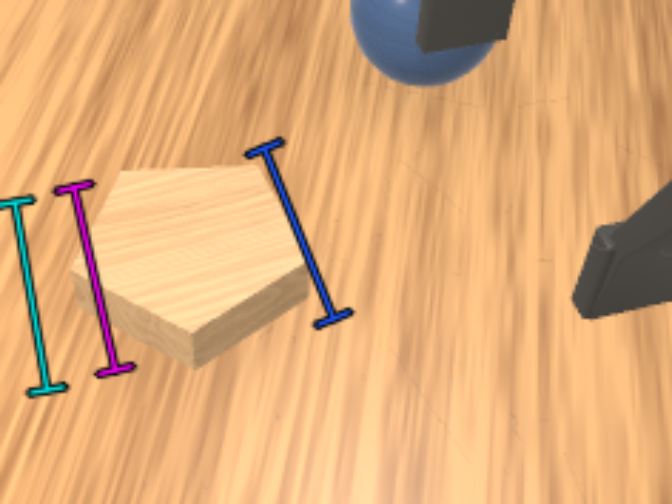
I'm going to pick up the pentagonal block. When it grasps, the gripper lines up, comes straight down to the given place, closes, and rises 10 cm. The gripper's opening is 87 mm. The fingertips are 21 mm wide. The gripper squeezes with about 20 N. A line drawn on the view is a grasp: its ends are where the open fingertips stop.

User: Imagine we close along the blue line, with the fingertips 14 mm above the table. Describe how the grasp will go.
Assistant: It's held firmly, and lifts cleanly.
